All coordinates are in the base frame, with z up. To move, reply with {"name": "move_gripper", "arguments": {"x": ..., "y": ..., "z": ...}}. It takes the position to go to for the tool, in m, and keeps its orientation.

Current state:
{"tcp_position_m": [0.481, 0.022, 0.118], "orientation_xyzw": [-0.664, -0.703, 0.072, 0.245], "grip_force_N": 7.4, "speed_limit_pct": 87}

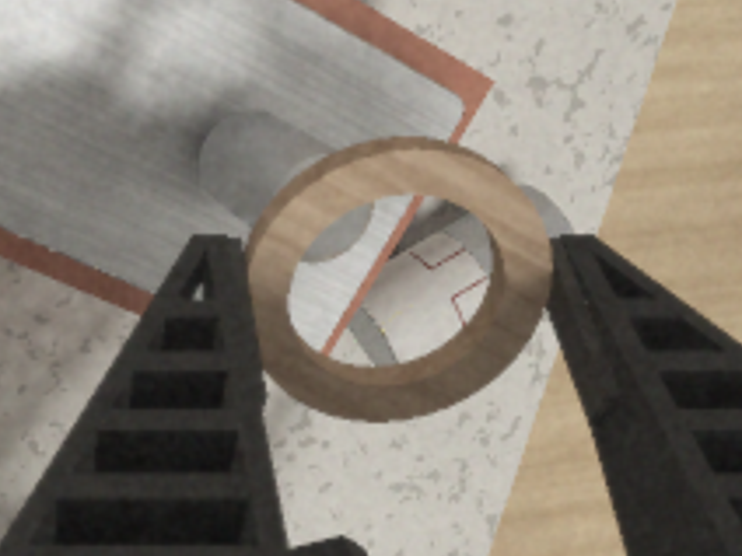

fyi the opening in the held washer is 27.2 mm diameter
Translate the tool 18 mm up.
{"name": "move_gripper", "arguments": {"x": 0.481, "y": 0.022, "z": 0.136}}
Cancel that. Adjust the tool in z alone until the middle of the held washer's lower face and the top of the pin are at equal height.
{"name": "move_gripper", "arguments": {"x": 0.481, "y": 0.022, "z": 0.087}}
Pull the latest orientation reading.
[-0.664, -0.703, 0.072, 0.245]
